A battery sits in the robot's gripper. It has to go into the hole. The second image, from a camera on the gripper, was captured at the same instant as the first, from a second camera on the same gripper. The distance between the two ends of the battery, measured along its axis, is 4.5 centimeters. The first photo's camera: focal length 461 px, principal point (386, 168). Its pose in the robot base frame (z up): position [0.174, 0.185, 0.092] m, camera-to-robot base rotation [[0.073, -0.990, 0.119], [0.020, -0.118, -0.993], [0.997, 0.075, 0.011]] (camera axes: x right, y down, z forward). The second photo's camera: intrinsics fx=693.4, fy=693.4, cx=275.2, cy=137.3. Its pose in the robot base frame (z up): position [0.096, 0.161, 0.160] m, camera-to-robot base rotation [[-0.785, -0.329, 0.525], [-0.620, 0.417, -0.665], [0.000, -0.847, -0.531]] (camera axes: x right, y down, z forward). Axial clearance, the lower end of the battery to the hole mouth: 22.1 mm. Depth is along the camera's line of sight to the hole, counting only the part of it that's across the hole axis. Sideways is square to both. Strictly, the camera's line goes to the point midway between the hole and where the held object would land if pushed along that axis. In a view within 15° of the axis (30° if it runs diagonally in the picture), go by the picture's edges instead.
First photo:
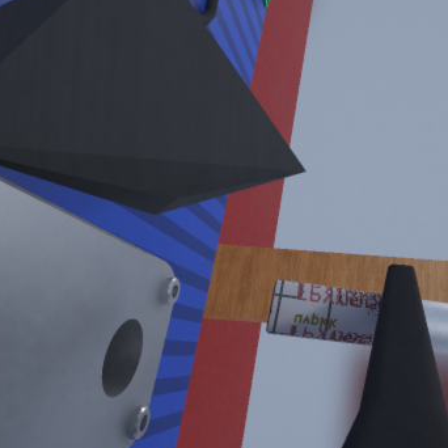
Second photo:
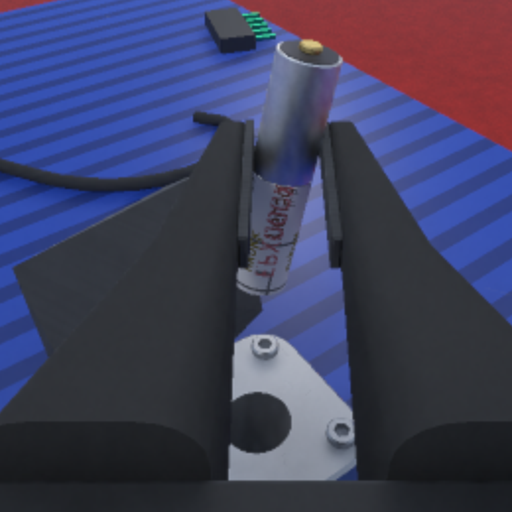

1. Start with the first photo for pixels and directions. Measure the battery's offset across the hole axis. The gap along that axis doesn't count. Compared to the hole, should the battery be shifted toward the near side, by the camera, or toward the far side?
Toward the near side, 8.6 mm.

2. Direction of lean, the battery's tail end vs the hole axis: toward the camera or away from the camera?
away

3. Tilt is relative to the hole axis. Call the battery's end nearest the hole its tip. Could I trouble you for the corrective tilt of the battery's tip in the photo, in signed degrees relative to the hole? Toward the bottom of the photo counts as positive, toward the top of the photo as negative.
+3°

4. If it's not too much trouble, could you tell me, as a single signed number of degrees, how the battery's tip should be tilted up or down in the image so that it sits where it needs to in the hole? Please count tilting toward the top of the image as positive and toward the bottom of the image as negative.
-3°

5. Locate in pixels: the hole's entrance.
(124, 356)

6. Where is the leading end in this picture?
(270, 305)

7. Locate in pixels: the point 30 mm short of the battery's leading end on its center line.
(413, 324)

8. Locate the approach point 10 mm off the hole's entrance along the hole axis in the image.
(181, 360)

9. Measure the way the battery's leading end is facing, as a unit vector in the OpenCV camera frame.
[-0.96, -0.19, -0.19]

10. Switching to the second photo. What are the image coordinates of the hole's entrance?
(256, 421)

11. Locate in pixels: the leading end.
(257, 278)

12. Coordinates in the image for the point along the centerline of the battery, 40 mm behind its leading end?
(304, 75)

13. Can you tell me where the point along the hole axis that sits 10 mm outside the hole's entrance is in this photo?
(256, 385)

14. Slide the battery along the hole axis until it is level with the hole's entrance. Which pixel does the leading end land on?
(259, 360)

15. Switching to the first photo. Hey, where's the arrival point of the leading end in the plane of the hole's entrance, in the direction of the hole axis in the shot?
(159, 297)

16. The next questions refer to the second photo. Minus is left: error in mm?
0.7 mm

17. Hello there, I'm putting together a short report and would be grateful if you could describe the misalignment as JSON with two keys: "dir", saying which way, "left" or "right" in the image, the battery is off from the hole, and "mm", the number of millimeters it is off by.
{"dir": "right", "mm": 0.7}

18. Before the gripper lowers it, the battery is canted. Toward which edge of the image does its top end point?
Right

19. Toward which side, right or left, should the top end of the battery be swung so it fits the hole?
left
